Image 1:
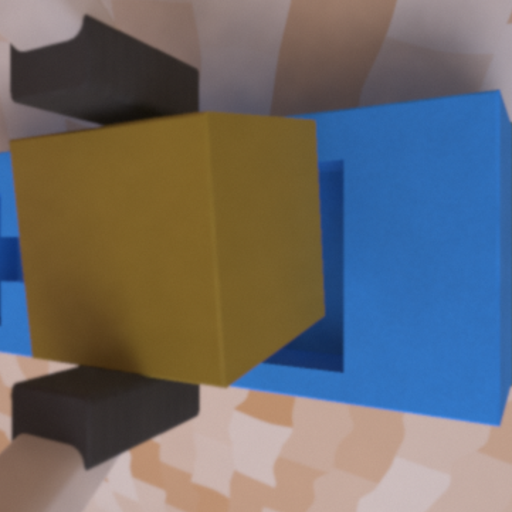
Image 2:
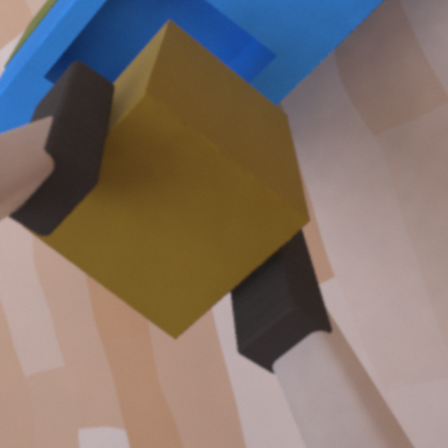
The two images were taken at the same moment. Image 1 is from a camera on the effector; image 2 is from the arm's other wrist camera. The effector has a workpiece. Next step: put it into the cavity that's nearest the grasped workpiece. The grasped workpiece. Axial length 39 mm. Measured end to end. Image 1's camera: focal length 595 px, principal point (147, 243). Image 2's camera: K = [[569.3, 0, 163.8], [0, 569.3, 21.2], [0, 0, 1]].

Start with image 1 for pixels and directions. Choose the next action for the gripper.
Swing the workpiece's rear end 8 degrees up in the image, pivoting on its leading end. Move the workpiece 8.7 mm down in the image and 2.8 mm away from the camera. Then slide it straight in.

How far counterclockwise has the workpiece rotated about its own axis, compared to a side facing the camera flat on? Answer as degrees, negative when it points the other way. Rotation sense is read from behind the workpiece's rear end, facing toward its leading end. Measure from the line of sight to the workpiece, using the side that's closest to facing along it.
-11
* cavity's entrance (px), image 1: (245, 264)
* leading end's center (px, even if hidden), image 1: (232, 221)
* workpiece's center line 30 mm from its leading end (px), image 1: (143, 243)
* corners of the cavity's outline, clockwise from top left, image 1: (163, 173), (343, 159), (343, 373), (163, 351)
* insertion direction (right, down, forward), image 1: [0.56, 0.00, 0.83]
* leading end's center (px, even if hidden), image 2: (180, 118)
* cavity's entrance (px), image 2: (159, 66)
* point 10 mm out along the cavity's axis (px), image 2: (158, 86)
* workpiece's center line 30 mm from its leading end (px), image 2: (166, 193)
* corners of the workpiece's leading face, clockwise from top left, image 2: (170, 20), (284, 114), (189, 207), (80, 122)
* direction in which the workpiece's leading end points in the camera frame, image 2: [0.11, -0.29, 0.95]
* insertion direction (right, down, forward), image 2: [0.01, -0.38, 0.92]
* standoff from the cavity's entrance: 11.6 mm
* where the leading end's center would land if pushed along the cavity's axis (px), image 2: (179, 93)
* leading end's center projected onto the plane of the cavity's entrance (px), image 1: (257, 222)

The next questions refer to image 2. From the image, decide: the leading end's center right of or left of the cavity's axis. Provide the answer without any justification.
right

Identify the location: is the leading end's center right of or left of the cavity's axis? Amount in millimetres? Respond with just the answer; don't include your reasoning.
right, 5.0 mm

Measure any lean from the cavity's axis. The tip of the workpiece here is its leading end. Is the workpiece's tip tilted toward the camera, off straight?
No.

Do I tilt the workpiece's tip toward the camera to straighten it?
Yes.
